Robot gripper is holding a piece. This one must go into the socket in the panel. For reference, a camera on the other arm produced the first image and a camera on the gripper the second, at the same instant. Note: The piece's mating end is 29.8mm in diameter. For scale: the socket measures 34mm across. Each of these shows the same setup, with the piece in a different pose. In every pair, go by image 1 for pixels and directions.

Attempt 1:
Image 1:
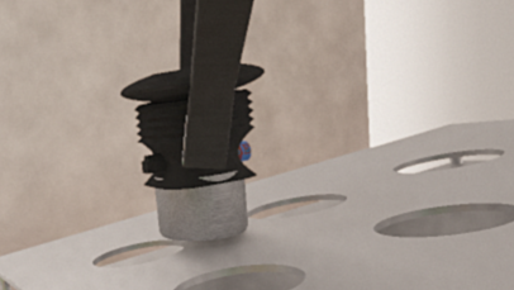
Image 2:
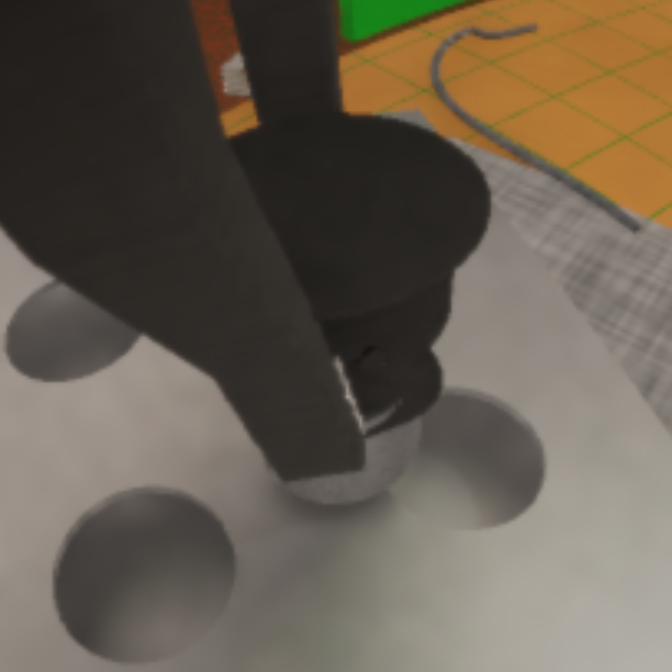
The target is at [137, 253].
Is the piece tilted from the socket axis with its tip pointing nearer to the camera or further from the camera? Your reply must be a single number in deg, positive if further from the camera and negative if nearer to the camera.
1

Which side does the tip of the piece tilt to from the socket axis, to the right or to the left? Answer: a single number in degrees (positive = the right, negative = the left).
-7

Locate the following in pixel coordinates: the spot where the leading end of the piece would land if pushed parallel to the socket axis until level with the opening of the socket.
[204, 239]

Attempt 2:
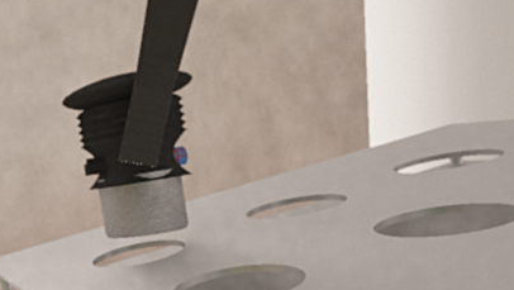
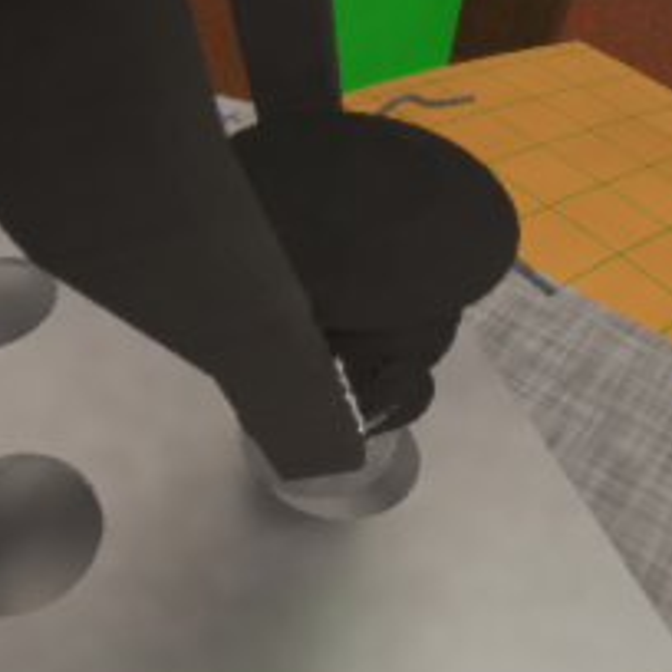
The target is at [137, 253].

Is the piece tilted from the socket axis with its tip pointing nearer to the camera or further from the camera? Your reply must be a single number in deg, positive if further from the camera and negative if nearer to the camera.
-6

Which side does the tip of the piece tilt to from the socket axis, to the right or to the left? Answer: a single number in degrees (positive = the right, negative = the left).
-5

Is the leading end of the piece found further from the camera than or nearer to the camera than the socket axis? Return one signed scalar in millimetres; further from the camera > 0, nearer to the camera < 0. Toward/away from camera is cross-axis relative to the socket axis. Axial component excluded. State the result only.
2.7

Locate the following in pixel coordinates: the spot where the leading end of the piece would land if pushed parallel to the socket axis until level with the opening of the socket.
[150, 248]

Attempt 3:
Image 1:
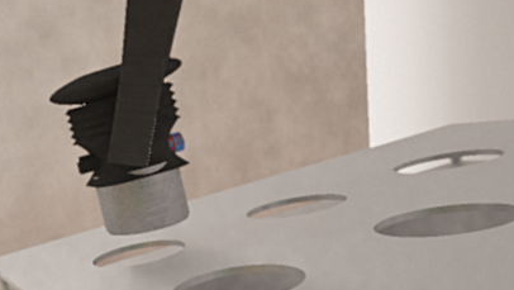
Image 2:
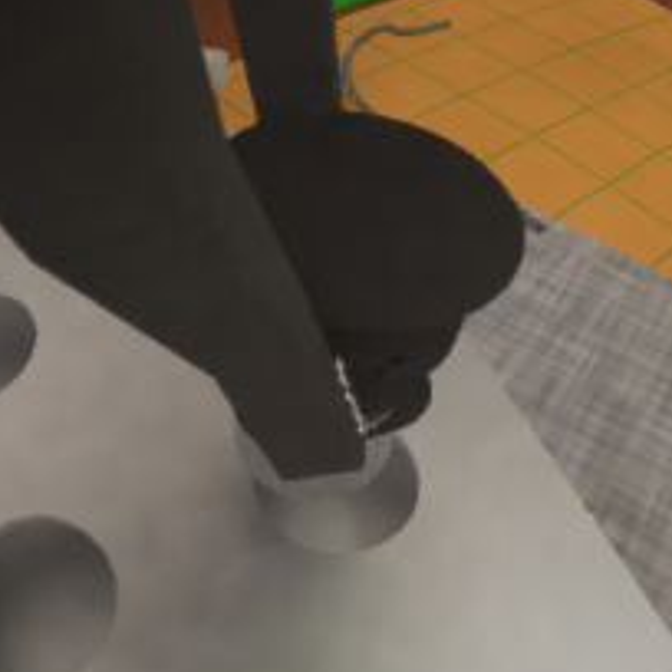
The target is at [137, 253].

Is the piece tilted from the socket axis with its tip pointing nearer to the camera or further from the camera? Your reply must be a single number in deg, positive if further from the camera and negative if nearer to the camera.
0

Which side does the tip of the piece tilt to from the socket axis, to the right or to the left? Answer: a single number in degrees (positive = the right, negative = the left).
0

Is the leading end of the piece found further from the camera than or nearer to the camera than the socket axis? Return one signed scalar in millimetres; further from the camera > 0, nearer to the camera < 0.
-2.5

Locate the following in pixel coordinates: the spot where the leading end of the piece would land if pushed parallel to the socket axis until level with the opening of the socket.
[154, 251]

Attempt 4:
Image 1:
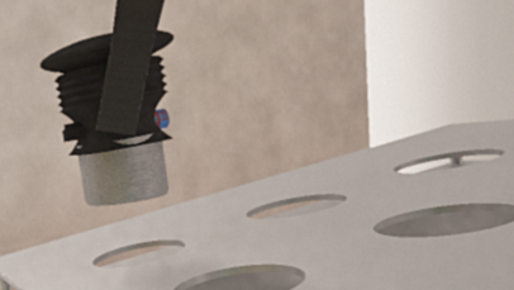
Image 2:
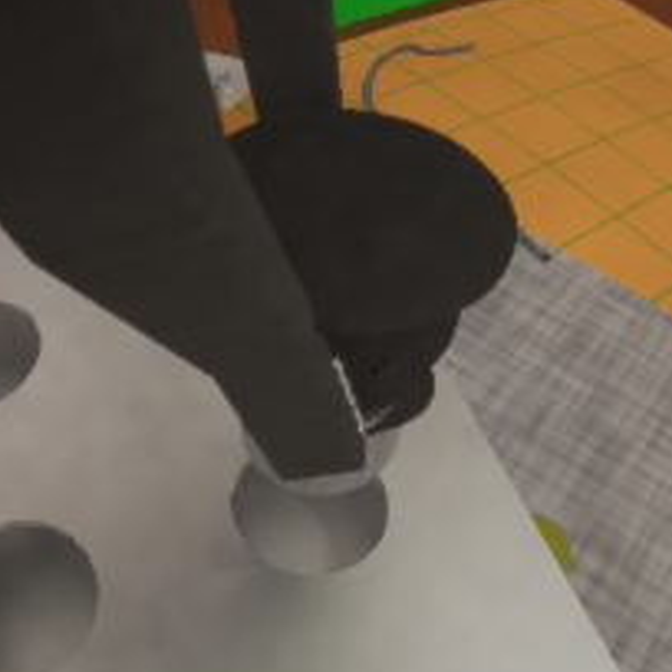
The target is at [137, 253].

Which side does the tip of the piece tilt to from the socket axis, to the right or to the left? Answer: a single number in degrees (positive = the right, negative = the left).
-5

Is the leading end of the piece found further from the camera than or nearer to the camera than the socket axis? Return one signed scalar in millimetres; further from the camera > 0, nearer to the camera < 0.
-2.7

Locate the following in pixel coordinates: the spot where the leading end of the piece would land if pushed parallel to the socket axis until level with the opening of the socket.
[140, 254]

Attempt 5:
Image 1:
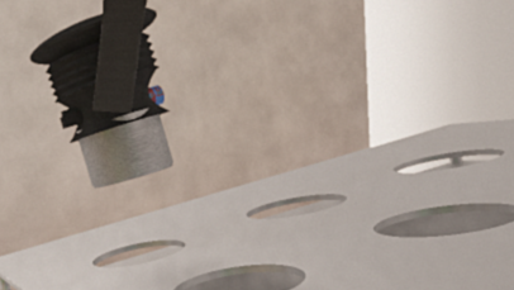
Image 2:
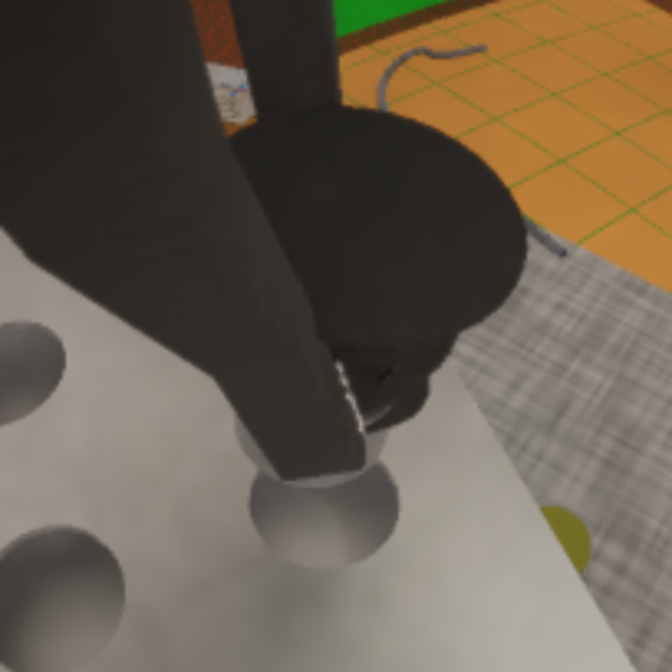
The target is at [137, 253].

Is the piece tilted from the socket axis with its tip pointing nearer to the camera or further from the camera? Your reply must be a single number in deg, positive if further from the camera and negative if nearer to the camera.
-4

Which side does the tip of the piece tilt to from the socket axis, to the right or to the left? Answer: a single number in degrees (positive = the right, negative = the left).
3

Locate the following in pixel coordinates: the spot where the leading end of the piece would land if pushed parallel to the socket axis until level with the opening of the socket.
[150, 250]

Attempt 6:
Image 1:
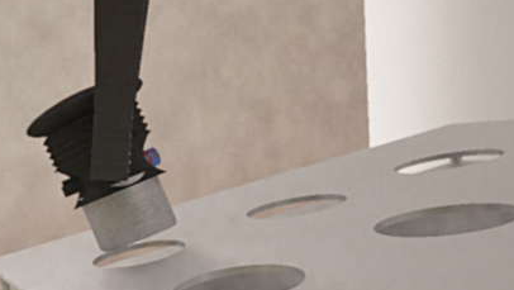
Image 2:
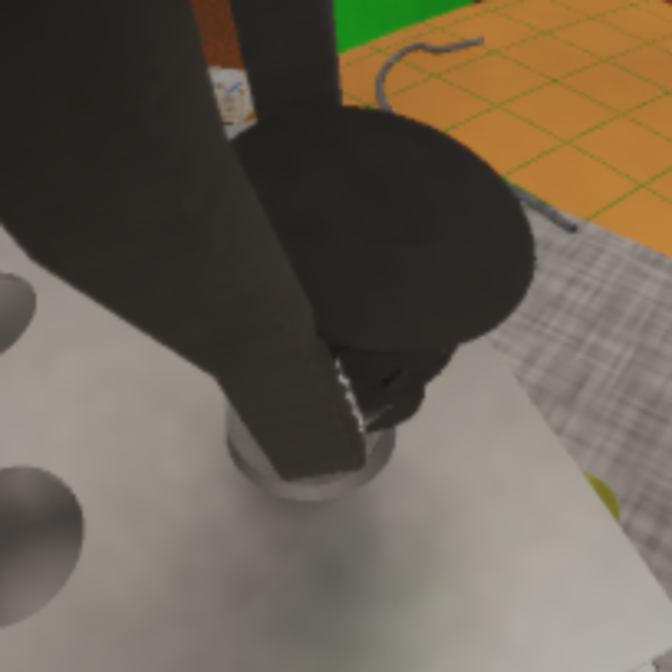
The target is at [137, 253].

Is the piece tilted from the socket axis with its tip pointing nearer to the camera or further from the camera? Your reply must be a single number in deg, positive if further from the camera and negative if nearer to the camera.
-8

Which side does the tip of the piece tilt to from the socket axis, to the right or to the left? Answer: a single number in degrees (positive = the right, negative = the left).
9

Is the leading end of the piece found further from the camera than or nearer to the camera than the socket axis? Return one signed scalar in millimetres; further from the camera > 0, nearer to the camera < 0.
1.9

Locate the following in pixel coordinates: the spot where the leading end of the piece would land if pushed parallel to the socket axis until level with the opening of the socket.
[142, 251]
